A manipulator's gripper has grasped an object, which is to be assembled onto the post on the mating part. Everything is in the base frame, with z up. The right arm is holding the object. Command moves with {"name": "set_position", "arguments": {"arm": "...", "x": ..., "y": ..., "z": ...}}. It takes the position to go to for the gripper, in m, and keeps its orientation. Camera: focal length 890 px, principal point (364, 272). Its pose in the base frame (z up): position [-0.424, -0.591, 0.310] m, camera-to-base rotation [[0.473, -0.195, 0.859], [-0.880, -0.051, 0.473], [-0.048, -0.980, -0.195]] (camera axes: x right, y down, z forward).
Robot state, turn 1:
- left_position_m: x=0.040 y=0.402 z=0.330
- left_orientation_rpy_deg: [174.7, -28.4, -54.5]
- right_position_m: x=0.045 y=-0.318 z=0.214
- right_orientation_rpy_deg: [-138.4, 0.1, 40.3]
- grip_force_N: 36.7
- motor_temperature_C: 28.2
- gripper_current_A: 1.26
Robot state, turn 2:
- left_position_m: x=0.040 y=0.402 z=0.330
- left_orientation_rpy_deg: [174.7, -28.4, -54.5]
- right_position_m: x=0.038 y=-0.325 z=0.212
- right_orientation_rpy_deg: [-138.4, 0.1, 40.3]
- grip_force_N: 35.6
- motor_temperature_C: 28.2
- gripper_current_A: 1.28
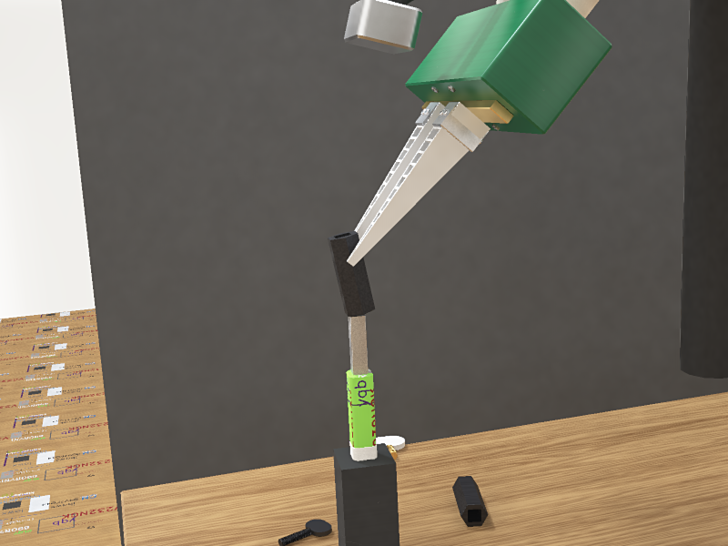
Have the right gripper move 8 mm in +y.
{"name": "set_position", "arguments": {"arm": "right", "x": 0.038, "y": -0.317, "z": 0.212}}
